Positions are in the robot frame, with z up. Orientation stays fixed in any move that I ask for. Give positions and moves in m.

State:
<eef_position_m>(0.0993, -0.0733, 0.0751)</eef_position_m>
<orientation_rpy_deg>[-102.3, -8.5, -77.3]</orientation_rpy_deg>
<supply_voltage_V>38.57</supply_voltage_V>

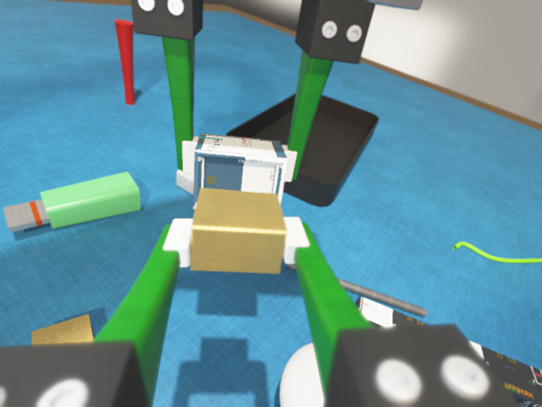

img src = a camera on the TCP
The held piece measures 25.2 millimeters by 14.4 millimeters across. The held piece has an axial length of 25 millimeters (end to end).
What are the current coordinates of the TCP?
(0.0993, -0.0733, 0.0751)

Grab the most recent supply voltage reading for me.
38.57 V
